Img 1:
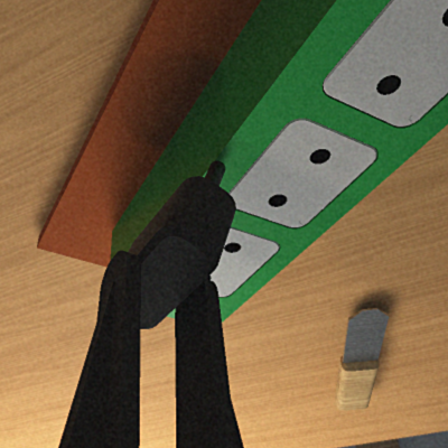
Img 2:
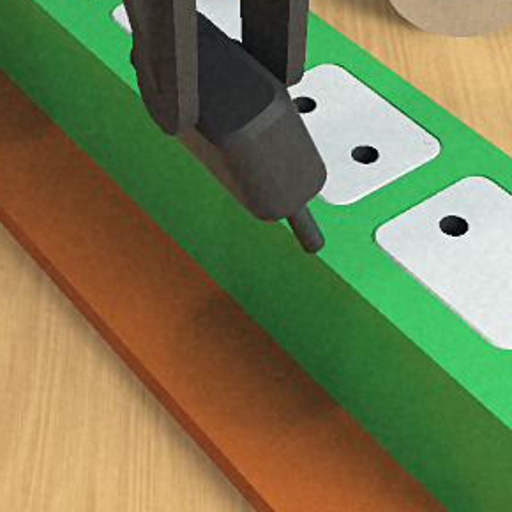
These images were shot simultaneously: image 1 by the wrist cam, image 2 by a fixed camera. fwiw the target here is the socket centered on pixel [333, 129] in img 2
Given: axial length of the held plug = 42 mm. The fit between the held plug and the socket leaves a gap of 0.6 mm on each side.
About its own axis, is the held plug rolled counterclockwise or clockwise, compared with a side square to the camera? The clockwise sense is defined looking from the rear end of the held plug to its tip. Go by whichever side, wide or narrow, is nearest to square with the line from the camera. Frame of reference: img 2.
Counterclockwise
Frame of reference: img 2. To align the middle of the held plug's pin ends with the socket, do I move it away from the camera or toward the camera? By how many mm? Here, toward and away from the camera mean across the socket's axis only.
26.3 mm away
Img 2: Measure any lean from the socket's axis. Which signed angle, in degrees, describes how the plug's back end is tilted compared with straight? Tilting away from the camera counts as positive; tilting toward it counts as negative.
-11°
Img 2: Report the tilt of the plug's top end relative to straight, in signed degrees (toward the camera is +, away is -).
+11°
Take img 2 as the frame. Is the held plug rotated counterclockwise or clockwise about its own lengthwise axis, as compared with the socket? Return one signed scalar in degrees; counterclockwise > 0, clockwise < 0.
-4
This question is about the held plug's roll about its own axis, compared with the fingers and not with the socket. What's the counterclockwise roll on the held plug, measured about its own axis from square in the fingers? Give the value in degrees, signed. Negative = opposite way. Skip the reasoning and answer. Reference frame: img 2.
-1
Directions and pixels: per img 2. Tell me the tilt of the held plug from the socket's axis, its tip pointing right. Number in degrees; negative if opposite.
19
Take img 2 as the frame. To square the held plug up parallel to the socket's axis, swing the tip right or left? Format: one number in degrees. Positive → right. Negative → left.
-19
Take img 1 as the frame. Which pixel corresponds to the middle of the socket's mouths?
(298, 179)
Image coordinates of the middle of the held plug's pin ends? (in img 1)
(198, 189)
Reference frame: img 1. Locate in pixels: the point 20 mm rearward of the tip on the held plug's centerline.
(180, 230)
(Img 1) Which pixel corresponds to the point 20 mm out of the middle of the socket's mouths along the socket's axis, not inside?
(310, 235)
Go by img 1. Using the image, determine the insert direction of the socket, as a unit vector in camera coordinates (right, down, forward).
[0.00, -0.79, 0.62]
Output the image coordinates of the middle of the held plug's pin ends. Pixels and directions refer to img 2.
(284, 215)
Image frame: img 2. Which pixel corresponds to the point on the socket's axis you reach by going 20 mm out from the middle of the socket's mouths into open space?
(338, 48)
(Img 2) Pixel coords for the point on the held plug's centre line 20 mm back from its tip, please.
(248, 150)
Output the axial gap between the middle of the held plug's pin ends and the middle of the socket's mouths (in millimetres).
1.3
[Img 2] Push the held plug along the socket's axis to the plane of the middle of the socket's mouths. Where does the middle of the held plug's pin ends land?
(284, 220)
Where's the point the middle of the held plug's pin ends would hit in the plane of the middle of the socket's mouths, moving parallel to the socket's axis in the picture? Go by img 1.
(198, 186)
